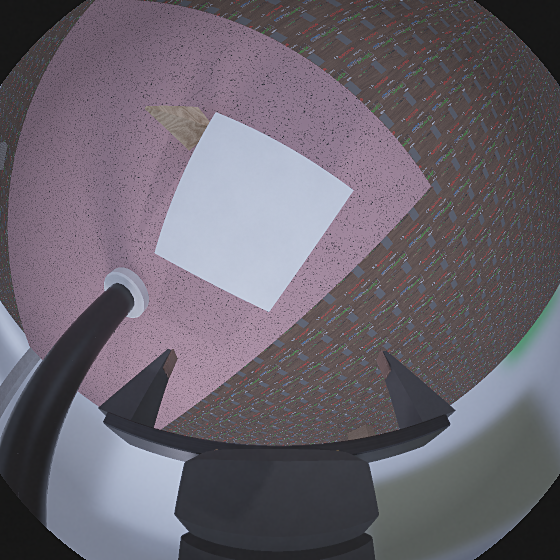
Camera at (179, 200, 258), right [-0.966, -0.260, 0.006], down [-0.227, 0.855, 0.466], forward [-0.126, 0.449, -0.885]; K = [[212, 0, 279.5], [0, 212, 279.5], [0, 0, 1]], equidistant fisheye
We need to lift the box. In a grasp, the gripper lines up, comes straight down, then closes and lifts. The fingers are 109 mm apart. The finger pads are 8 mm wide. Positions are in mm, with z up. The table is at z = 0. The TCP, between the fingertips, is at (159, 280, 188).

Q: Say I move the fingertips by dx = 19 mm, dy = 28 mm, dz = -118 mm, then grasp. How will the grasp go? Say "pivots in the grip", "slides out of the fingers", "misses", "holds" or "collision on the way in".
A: slides out of the fingers
